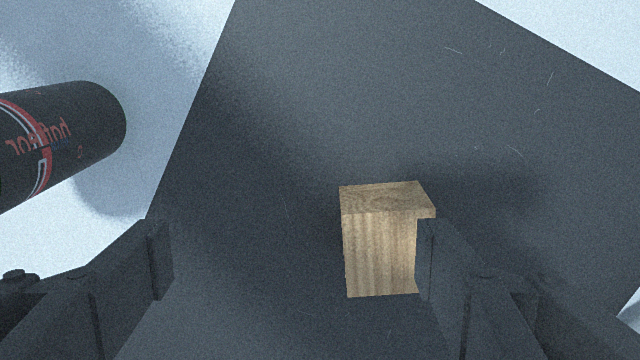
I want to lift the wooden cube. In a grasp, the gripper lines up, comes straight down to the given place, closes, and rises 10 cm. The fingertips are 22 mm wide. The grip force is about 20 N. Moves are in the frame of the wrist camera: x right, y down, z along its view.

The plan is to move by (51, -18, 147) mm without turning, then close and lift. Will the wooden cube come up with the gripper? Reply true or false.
true
